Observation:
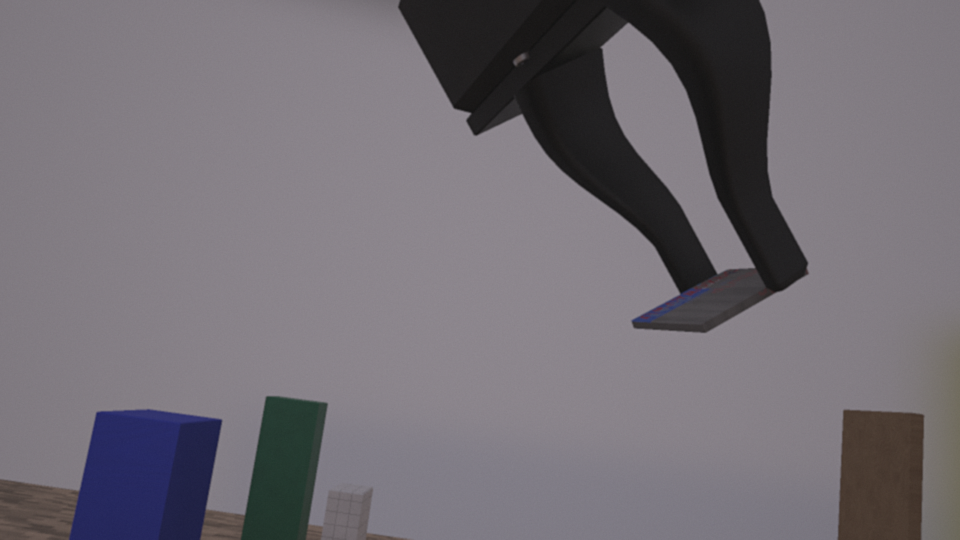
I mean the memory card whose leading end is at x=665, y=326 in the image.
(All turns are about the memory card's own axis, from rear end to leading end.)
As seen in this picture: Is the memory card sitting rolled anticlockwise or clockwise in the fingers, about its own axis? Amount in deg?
clockwise, 8°
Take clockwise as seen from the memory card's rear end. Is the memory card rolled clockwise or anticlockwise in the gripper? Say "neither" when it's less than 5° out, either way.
anticlockwise
